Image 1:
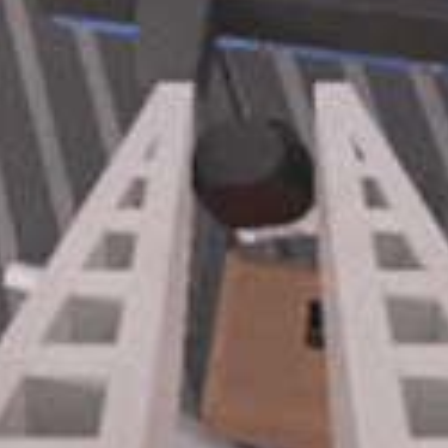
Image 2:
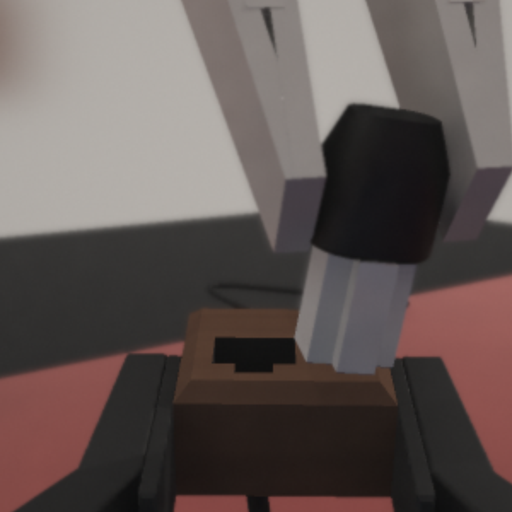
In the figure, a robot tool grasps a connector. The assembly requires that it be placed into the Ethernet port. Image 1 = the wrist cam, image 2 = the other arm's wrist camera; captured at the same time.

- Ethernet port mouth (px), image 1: (345, 329)
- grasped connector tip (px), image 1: (280, 216)
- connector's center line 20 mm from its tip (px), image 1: (256, 178)
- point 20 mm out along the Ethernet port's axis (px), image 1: (353, 288)
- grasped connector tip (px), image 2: (342, 354)
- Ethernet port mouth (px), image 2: (254, 350)
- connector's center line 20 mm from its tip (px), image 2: (374, 208)
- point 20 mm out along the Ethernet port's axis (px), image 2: (254, 226)
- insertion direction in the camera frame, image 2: [-0.01, 0.93, 0.37]
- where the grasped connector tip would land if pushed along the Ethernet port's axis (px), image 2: (340, 404)
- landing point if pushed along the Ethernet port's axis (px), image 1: (280, 233)

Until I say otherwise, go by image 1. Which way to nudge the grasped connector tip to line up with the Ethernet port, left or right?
right

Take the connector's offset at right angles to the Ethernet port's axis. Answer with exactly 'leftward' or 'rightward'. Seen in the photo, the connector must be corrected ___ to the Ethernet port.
rightward

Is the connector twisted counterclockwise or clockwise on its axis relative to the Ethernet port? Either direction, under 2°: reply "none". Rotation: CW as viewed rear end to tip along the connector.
counterclockwise

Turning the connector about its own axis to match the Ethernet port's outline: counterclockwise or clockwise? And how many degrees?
12° clockwise

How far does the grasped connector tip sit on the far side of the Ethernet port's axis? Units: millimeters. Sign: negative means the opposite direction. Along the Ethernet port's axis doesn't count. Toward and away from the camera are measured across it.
13.2

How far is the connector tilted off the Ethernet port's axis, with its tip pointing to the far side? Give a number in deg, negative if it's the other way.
7

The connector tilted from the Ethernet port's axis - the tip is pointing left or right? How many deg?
10° right

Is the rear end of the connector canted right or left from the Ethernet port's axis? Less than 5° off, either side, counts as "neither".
left

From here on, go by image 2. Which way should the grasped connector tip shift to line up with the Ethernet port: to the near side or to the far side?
far side

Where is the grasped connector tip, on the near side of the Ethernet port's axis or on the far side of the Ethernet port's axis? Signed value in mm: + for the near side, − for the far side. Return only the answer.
12.5
